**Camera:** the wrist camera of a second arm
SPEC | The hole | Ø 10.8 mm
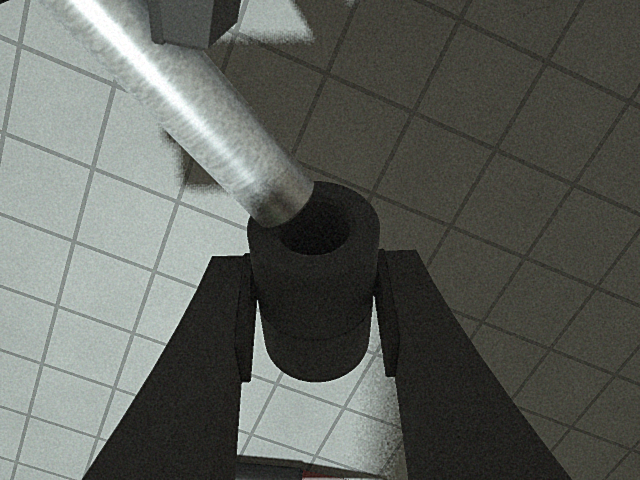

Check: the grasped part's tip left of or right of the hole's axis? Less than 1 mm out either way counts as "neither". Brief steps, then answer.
Tip at [288, 203], hole at [313, 223]
Gap along the axis ≈ 2.6 mm
Pushed straight in, it lands at [289, 216]
Its miss has a component of 23.8 px left
Scale that way ≈ 6.89 px/mm
Offset = 23.8 / 6.89 = 3.5 mm
Final answer: left

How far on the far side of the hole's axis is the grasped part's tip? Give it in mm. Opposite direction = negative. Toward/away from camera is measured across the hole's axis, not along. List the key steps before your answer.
Tip at [288, 203], hole at [313, 223]
Gap along the axis ≈ 2.6 mm
Pushed straight in, it lands at [289, 216]
Its miss has a component of 8.8 px away from the camera
Scale that way ≈ 4.95 px/mm
Offset = 8.8 / 4.95 = 1.8 mm
Final answer: +1.8

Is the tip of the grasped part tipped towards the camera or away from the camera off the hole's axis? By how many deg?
towards, 10°

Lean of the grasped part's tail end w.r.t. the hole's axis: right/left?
left

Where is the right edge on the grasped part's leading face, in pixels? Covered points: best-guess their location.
[312, 188]

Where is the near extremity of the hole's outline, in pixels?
[315, 252]

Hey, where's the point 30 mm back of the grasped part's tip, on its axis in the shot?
[128, 30]

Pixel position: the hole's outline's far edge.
[311, 198]

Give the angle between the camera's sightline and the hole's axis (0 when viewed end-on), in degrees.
44°

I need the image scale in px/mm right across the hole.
6.9

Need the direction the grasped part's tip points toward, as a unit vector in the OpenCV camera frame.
[0.57, 0.62, 0.54]
